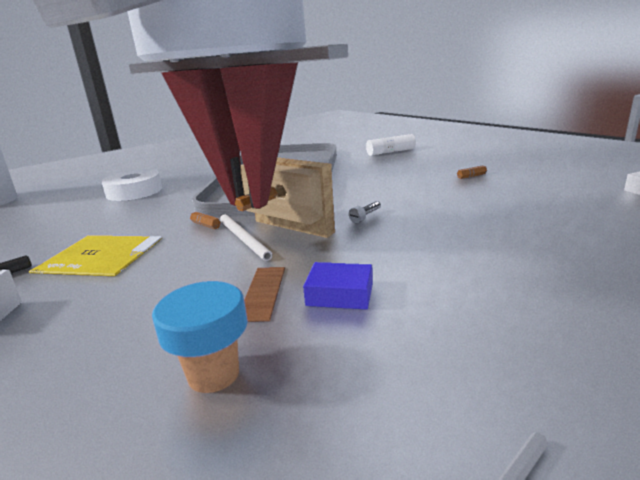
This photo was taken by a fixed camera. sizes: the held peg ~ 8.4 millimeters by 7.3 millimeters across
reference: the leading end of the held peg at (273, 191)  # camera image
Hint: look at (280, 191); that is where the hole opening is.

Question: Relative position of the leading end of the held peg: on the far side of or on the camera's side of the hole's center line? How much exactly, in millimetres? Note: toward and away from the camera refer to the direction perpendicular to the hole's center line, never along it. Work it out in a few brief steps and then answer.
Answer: Leading end at (273, 191), hole at (280, 191)
Gap along the axis ≈ 6.9 mm
Pushed straight in, it lands at (280, 188)
Its miss has a component of 1.5 px towards the camera
Scale that way ≈ 1.11 px/mm
Offset = 1.5 / 1.11 = 1.4 mm
=> 1.4 mm to the camera's side
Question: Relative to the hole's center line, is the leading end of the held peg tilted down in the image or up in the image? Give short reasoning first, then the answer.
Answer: Leading end at (273, 191)
20 mm back along its center line: (248, 201)
If it were straight, that would be at (250, 201)
The difference has a component of 1.3 px up in the image
At about 1.72 px/mm, that's 1.3 / 1.72 = 0.8 mm
Its back end leans asin(0.8 / 20) = 2° that way, so its leading end points down in the image
=> down
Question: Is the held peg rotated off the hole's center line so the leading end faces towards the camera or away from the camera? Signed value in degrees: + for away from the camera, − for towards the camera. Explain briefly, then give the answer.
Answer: If it were straight, the held peg would be seen about 46° from end-on
It's seen about 53° from end-on
Its back end leans 53 - 46 = 7° away from the camera, so its leading end points towards the camera
=> -7
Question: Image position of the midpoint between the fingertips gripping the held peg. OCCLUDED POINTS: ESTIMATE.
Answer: (248, 206)
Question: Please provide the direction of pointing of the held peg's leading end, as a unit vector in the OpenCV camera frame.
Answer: [0.67, -0.35, 0.66]
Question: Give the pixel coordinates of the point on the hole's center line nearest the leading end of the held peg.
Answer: (273, 195)
